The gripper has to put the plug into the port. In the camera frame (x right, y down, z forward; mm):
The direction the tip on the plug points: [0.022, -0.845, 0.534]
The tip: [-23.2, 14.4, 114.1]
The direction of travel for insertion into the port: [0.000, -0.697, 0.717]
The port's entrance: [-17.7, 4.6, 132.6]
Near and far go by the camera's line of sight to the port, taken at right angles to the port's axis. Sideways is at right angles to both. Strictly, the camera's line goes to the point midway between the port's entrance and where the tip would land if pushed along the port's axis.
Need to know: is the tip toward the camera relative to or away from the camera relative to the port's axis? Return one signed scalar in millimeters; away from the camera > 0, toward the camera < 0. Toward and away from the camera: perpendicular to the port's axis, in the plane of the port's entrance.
-4

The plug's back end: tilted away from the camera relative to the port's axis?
yes

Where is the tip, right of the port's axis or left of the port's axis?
left
